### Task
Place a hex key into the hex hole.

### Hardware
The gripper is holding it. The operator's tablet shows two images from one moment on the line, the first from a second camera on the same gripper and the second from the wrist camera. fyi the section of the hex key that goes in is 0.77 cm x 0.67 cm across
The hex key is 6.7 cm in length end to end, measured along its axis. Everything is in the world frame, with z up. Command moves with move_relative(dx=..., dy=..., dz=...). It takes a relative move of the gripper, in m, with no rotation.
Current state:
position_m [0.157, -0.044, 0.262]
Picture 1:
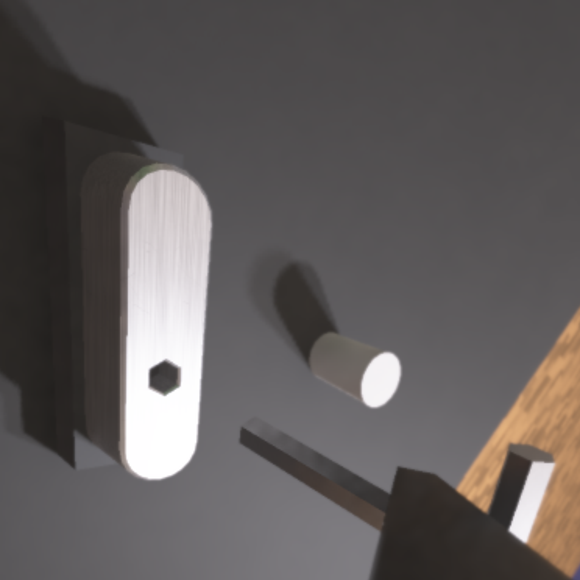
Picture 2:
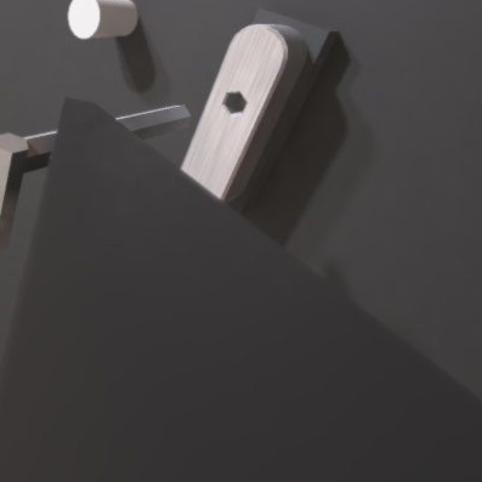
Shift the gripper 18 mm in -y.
move_relative(dx=0.000, dy=-0.018, dz=0.000)
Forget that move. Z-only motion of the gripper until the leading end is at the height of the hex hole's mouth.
move_relative(dx=0.000, dy=0.000, dz=-0.035)
